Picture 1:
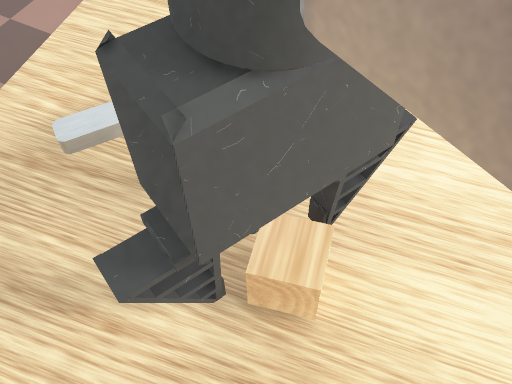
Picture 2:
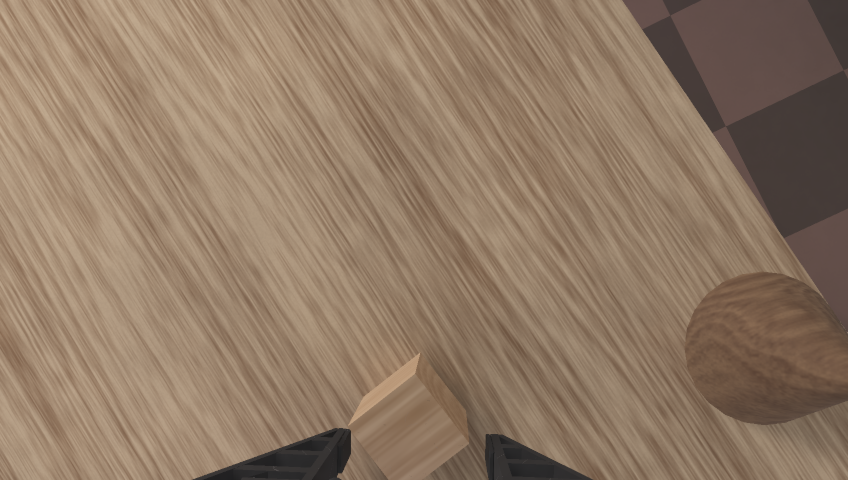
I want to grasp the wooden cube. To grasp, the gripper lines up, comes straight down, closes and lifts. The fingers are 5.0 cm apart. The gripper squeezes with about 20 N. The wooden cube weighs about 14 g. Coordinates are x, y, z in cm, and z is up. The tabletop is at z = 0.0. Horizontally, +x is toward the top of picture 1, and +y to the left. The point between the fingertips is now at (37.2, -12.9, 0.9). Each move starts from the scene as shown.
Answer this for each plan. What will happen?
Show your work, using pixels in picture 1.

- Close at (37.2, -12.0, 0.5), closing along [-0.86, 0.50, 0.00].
Open fingertips: (216, 304) and (276, 215)
Their height above the table: 0.5 cm
Way in: clear.
The fingers overlap it by 2.4 cm from their tips.
They only catch its edge, so the first finger pushes it aside.
Answer: A finger catches its edge, and pushes it aside.

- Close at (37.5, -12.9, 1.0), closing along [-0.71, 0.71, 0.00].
Open fingertips: (227, 283) and (308, 210)
Their height above the table: 1.0 cm
Way in: clear.
The fingers overlap it by 1.9 cm from their tips.
They meet a corner or a slope.
That's too steep for friction to hold.
Answer: It slips out as the fingers close.

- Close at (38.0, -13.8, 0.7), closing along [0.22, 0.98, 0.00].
Open fingertips: (233, 230) and (346, 251)
Their height above the table: 0.7 cm
Way in: clear.
The fingers overlap it by 2.2 cm from their tips.
Width at the pads: 2.8 cm
Once gripped, the pads press on it head-on.
Weight: about 14 g
Center of mass: (290, 265), 1.4 cm horizontally from the middle of where it's gripped
The pads can hold that.
Answer: It's held firmly, and lifts cleanly.

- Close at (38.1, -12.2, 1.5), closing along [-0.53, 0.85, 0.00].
Open fingertips: (202, 255) and (301, 201)
Their height above the table: 1.5 cm
Way in: clear.
The fingers overlap it by 1.3 cm from their tips.
They only catch its edge, so the first finger pushes it aside.
Answer: A finger catches its edge, and pushes it aside.

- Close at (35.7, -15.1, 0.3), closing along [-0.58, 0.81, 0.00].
Open fingertips: (274, 325) and (367, 259)
Their height above the table: 0.3 cm
Way in: clear.
The fingers overlap it by 2.6 cm from their tips.
They meet a corner or a slope.
That's too steep for friction to hold.
Answer: It slips out as the fingers close.

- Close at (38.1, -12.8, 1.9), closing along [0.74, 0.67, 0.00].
Open fingertips: (227, 188) and (309, 262)
Their height above the table: 1.9 cm
Way in: a finger hits the wooden cube at (321, 246).
Answer: A finger hits the wooden cube on the way in.
